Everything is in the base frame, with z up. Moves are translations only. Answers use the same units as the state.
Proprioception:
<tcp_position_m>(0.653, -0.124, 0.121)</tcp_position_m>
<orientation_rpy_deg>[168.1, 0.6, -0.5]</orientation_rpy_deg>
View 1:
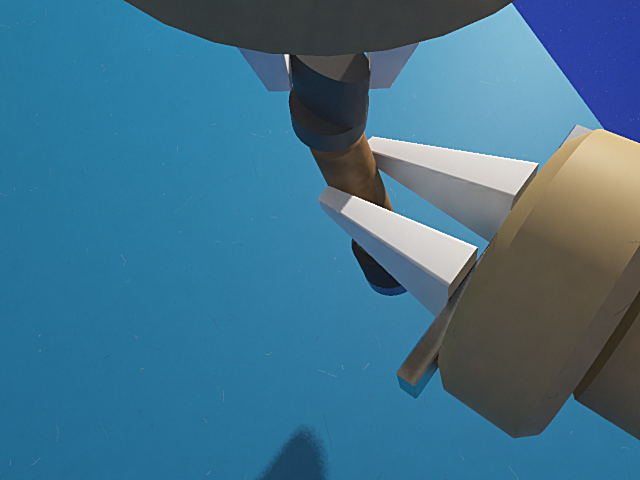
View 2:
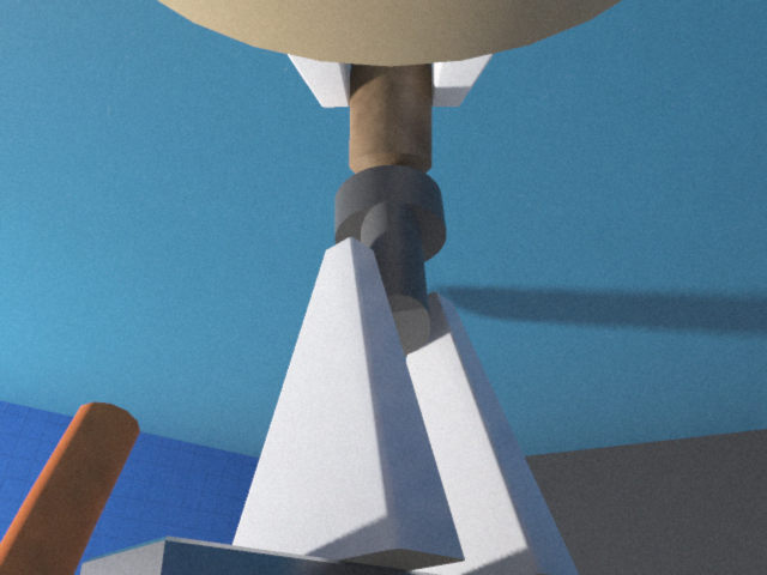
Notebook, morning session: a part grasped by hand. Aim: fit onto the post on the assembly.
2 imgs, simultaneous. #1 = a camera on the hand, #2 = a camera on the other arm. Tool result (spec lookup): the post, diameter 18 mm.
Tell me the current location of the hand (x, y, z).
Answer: (0.653, -0.124, 0.121)
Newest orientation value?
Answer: [168.1, 0.6, -0.5]
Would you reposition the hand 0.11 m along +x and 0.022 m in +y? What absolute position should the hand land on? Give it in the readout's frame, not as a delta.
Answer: (0.763, -0.102, 0.121)
